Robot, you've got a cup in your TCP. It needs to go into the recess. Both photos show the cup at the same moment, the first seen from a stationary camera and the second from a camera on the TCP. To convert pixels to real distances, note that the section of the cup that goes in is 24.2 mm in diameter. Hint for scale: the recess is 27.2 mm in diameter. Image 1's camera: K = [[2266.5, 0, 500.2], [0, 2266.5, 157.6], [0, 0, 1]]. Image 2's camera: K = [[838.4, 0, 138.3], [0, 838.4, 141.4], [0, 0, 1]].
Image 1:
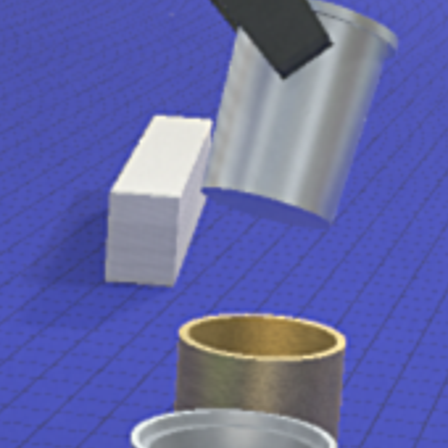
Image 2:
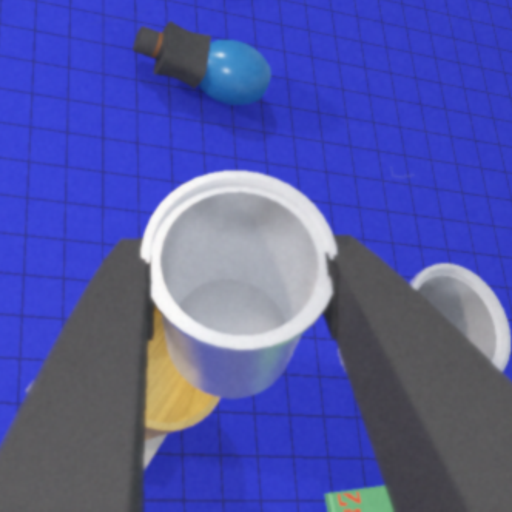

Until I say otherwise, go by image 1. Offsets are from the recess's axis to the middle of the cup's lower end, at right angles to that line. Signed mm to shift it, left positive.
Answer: -1.1 mm

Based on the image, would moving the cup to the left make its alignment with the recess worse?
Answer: Yes

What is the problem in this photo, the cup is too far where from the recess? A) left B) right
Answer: A

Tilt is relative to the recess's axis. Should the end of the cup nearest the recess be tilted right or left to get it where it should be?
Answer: right

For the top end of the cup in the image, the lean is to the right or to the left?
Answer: right

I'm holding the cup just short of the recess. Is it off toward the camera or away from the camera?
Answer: It's off toward the camera.

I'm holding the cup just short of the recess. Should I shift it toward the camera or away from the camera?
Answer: I should shift it away from the camera.

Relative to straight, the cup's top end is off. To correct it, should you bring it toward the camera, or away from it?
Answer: toward

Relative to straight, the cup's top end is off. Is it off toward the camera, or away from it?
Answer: away
